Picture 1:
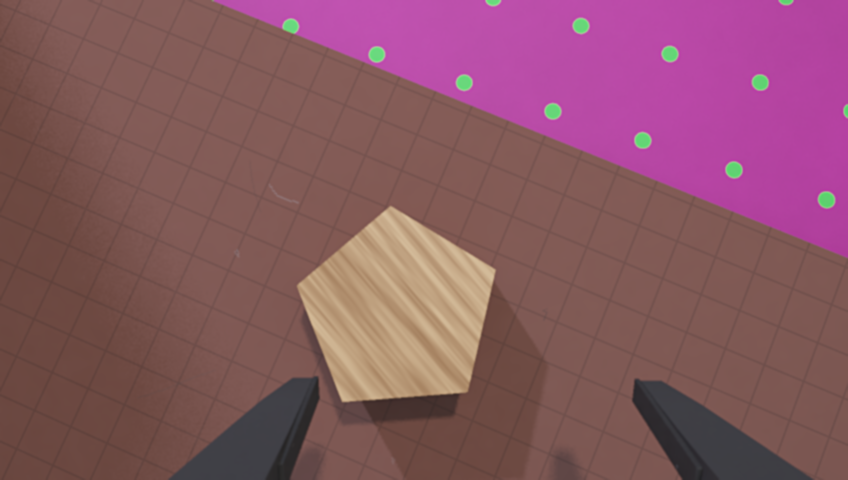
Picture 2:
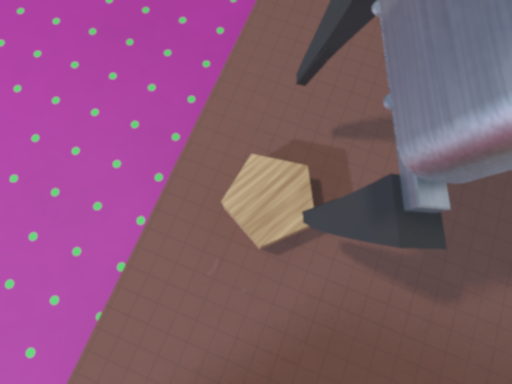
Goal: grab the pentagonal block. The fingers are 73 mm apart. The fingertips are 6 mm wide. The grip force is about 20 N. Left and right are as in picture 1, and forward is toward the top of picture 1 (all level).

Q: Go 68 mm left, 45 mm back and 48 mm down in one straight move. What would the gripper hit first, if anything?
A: Nothing
